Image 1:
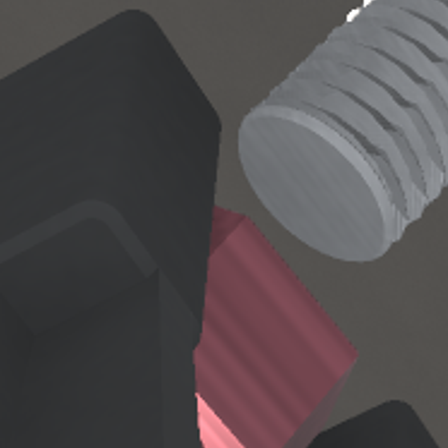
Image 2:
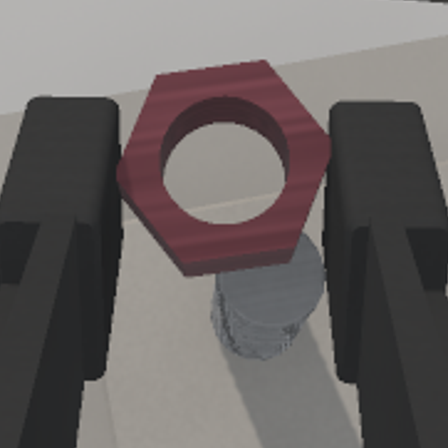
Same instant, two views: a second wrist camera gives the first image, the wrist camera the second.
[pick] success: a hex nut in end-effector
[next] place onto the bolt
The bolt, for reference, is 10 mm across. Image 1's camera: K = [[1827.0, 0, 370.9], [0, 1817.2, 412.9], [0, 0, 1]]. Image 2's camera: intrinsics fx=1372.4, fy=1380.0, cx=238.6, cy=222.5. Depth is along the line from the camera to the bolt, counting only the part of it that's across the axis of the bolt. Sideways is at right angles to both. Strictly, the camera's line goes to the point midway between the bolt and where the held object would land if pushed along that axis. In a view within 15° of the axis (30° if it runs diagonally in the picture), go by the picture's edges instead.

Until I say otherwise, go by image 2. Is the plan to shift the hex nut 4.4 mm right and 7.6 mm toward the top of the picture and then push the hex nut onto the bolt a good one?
No. That move goes the wrong way. Shift the hex nut 4.4 mm right and 7.6 mm toward the bottom of the picture. Then guide it straight on.
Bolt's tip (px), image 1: [310, 190]
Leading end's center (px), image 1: [222, 300]
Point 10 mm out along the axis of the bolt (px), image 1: [182, 320]
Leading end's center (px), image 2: [224, 182]
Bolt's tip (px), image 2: [272, 273]
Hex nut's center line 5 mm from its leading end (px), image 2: [224, 169]
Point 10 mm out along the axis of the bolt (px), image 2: [280, 252]
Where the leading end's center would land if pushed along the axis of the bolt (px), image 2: [223, 191]
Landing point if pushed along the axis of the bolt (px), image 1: [262, 258]
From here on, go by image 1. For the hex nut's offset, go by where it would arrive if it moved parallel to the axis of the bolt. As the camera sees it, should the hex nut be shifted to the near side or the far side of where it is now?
the near side
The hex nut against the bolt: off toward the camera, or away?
away
